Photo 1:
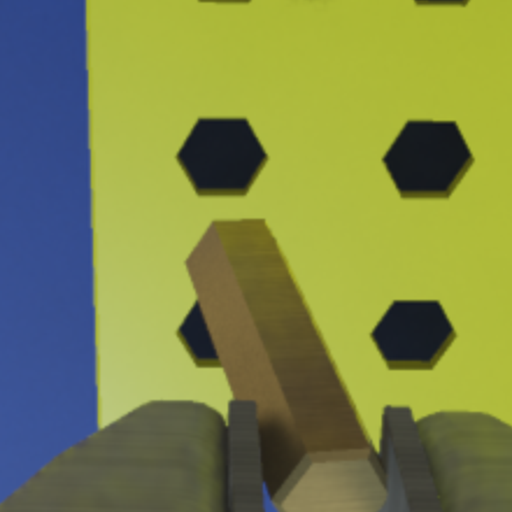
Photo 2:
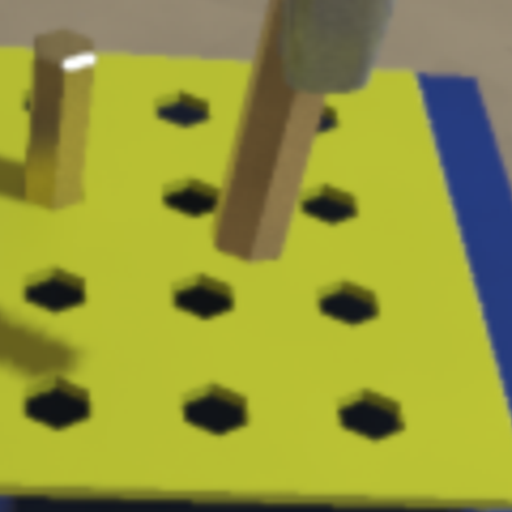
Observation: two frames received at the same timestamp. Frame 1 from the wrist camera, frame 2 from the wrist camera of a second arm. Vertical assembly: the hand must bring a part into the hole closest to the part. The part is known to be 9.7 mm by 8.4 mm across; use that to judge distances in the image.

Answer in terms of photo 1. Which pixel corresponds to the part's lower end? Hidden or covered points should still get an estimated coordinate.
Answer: [234, 256]
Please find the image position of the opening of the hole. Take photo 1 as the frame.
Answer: [222, 157]
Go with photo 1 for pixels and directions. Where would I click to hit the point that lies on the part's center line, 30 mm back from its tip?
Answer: [312, 444]
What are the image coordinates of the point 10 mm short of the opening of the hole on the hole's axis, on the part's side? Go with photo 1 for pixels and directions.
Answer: [222, 190]
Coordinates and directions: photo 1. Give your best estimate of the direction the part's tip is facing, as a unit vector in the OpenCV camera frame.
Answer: [-0.20, -0.59, 0.78]
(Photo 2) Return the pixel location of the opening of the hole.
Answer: [215, 408]
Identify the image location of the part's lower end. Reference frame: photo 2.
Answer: [244, 247]
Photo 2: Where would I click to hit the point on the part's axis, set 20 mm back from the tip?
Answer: [284, 98]
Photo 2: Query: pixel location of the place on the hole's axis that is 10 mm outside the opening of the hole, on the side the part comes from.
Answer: [225, 354]
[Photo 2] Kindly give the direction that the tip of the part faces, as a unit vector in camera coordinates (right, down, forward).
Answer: [-0.21, 0.83, 0.51]
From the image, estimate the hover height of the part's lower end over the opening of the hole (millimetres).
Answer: 27.3 mm
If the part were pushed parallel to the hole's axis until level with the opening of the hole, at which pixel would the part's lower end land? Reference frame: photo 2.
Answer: [215, 404]
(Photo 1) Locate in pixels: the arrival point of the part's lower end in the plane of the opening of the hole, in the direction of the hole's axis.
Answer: [230, 158]
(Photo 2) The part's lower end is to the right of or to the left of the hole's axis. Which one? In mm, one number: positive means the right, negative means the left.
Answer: -0.1
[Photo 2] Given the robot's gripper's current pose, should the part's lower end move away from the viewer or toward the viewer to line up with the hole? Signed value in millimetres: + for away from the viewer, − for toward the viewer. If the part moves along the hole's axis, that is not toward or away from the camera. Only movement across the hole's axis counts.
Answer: -0.9
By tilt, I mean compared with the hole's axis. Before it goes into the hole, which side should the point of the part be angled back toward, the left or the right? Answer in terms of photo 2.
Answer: It should be angled back toward the right.
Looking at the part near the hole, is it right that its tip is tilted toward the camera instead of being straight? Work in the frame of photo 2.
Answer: Yes
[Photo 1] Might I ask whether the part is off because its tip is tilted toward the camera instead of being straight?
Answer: Yes
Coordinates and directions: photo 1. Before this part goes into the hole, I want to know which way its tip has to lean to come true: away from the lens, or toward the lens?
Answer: Away from the lens
